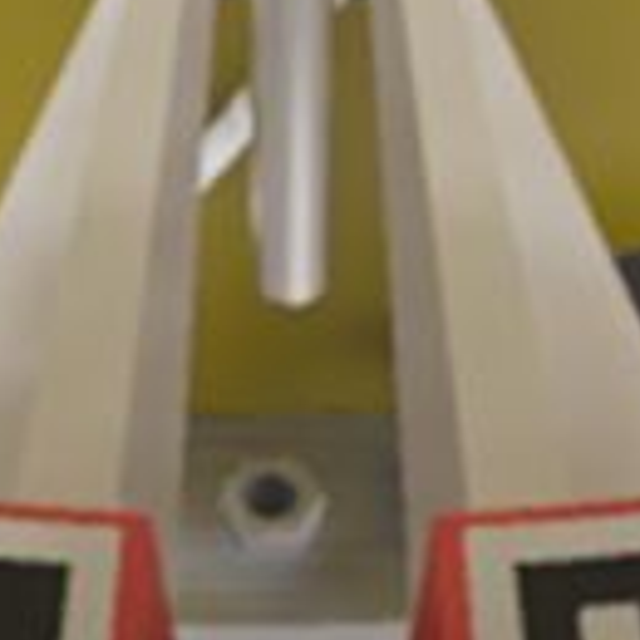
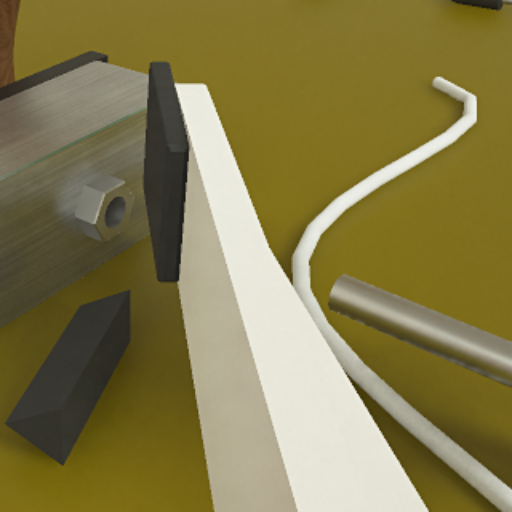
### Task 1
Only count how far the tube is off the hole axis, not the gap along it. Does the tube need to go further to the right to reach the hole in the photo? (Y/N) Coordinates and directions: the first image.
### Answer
N
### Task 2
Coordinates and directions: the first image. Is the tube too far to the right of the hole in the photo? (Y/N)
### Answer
Y
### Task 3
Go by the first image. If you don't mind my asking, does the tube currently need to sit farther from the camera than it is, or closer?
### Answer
farther
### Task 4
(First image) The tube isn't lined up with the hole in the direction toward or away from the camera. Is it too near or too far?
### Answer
Too near
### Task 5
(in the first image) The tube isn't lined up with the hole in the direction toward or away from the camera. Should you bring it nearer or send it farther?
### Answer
Farther
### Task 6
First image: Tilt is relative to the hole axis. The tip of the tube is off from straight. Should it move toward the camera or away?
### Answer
away
